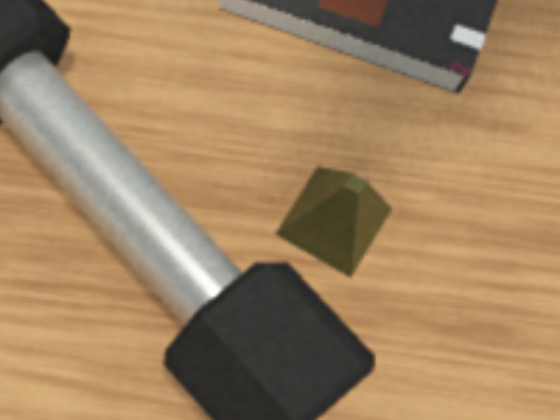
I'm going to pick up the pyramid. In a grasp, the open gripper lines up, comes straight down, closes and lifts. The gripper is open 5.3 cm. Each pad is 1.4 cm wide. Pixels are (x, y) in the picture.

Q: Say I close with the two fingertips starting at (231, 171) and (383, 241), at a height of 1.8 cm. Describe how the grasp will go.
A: It's held firmly, and lifts cleanly.
